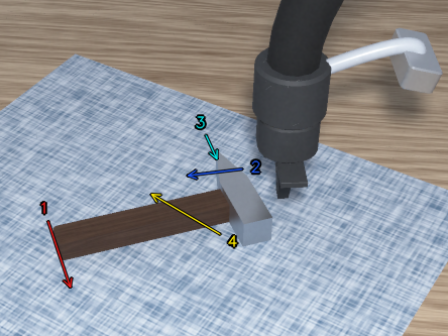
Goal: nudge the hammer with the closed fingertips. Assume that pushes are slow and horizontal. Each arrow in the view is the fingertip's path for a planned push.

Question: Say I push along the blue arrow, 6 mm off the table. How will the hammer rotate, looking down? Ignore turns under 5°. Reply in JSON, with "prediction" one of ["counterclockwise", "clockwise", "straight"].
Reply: {"prediction": "counterclockwise"}
